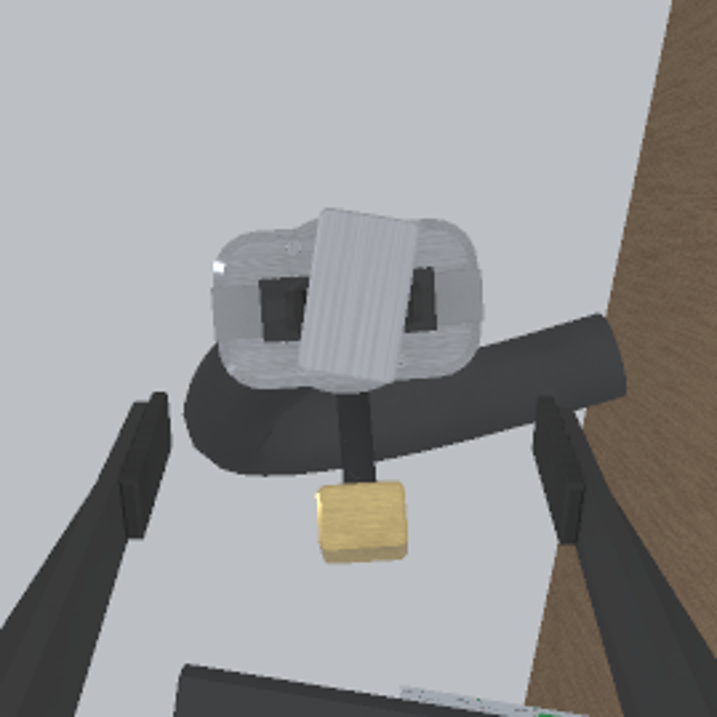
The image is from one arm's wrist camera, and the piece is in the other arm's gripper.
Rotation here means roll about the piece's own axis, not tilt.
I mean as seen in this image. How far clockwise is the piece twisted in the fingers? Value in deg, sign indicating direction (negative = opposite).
13
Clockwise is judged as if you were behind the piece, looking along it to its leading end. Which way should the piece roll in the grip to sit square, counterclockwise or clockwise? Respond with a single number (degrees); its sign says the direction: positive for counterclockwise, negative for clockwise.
-13
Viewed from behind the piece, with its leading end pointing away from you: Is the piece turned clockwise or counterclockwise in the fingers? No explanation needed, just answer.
Counterclockwise
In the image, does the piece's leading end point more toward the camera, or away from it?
Toward
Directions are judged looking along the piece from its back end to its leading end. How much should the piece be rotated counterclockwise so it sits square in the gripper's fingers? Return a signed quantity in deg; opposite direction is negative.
-13
